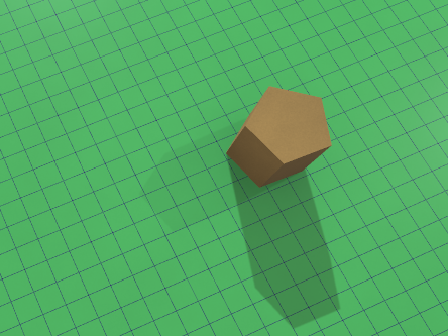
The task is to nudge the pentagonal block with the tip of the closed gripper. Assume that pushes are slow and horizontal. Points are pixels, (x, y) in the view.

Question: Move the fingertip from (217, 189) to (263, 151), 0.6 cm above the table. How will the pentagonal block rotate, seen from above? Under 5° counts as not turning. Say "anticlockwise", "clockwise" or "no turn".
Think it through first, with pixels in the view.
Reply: In the view, it goes mostly right.
The center of mass is at (277, 138). Projected to the push's height, it's at (270, 146).
The push's line passes through the center of mass.
Pushing right, through the center of mass, slides it with almost no turn.
Answer: no turn
